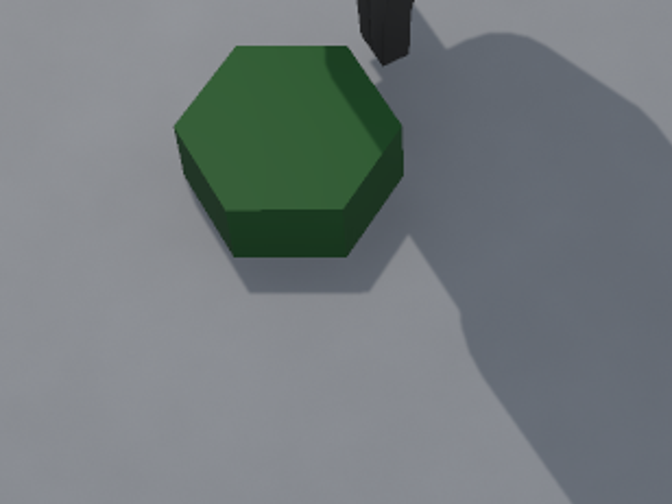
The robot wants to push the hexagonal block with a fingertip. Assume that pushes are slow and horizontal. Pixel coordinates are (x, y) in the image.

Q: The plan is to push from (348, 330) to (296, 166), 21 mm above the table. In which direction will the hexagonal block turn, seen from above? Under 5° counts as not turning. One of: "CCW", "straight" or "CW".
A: straight

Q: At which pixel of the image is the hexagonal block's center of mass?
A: (290, 151)

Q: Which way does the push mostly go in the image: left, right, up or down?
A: up
